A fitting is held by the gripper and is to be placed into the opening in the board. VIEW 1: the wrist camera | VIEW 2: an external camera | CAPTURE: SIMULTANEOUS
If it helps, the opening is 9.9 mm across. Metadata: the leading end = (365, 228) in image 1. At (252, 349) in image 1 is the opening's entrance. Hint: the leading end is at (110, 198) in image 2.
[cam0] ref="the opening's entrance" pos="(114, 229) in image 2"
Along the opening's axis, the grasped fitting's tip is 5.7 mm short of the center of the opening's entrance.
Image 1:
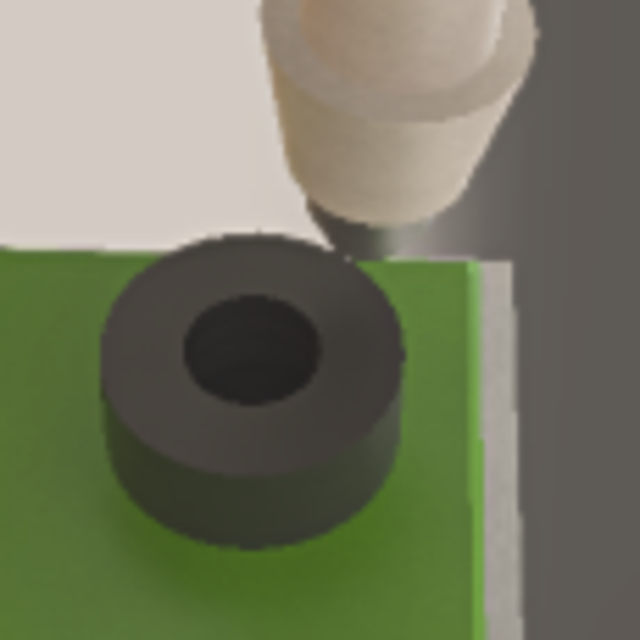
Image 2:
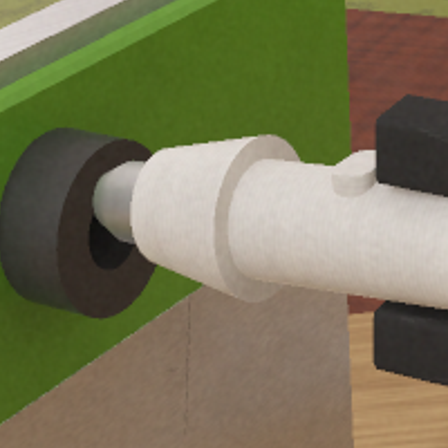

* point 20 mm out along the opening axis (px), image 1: (250, 163)
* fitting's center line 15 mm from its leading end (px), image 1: (388, 85)
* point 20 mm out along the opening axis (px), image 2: (251, 261)
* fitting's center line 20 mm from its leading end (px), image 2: (253, 218)
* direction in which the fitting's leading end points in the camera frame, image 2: [-0.82, -0.18, 0.54]
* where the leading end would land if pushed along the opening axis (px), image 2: (71, 190)
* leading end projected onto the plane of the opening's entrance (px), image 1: (363, 278)
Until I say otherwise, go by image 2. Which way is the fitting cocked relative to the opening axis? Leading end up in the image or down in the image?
down
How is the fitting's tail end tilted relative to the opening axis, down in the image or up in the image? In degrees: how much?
4° up
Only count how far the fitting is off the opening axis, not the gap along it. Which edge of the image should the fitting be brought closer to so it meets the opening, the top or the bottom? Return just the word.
bottom
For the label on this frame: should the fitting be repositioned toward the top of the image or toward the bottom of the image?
Bottom
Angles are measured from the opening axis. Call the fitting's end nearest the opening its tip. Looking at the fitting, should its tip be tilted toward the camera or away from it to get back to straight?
toward
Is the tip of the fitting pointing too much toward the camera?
No
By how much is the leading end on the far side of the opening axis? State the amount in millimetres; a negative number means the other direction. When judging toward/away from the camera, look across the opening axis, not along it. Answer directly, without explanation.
-9.9
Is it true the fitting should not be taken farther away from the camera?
No
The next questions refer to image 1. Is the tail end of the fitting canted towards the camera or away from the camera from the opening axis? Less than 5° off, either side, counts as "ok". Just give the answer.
ok
